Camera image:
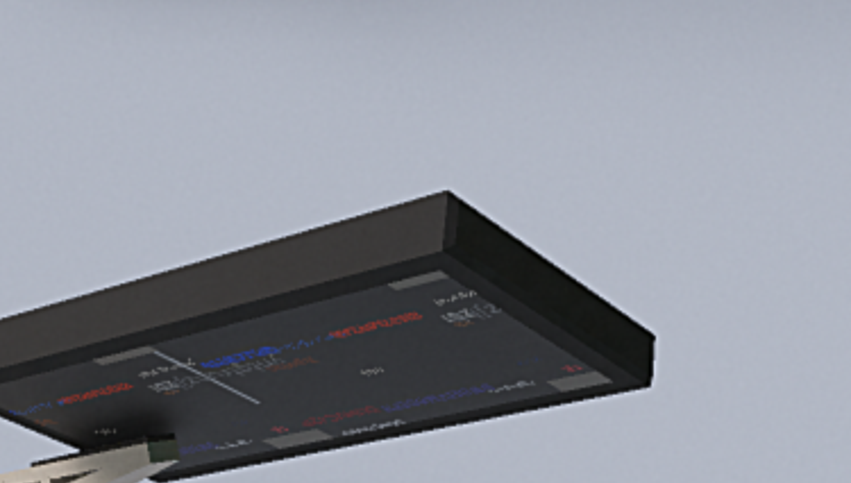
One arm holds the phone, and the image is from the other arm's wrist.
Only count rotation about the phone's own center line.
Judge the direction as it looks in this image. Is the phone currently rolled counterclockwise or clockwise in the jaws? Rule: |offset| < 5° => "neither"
Clockwise
